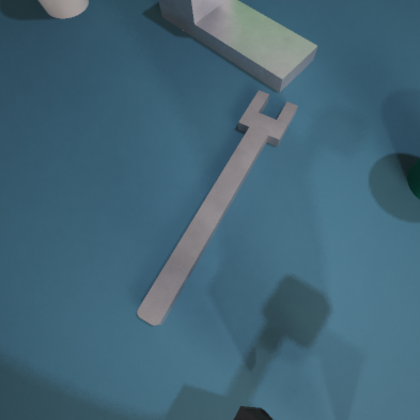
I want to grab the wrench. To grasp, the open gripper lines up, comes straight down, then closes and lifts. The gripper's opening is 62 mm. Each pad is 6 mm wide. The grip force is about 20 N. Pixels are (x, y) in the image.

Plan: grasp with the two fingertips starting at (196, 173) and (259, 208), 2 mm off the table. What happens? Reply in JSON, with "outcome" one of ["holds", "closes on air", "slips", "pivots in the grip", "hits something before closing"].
{"outcome": "holds"}
